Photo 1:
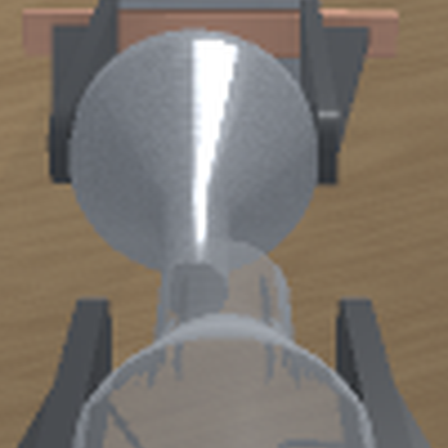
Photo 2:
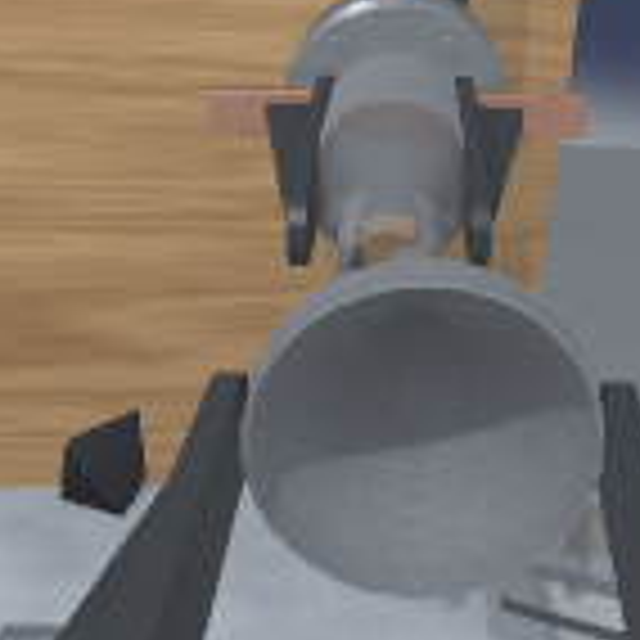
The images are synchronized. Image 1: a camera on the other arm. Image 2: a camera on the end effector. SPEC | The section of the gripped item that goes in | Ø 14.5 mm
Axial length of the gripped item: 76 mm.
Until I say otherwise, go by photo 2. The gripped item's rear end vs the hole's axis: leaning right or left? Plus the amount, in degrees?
1° right
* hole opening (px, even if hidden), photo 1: x=223, y=298
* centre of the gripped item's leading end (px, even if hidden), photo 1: x=194, y=291
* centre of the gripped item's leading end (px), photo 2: x=411, y=272
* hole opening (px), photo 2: x=387, y=267
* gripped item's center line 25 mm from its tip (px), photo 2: x=414, y=320
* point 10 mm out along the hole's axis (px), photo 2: x=386, y=285
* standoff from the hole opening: 2.8 mm
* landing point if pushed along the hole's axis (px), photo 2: x=411, y=267
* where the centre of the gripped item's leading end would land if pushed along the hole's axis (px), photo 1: x=194, y=298
